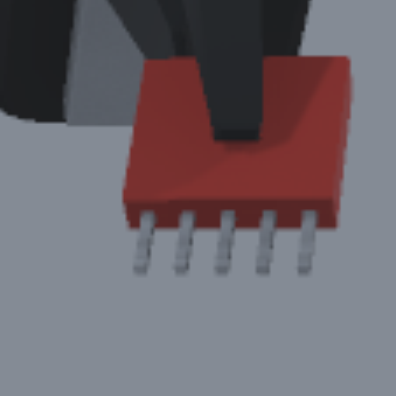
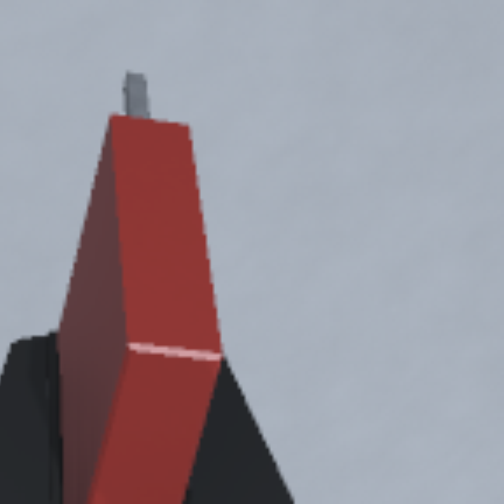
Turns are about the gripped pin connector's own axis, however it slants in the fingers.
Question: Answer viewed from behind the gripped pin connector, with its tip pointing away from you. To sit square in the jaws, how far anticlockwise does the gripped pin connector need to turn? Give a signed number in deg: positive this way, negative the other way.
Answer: 14
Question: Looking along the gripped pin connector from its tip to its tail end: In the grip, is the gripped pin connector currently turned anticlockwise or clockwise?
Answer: Anticlockwise
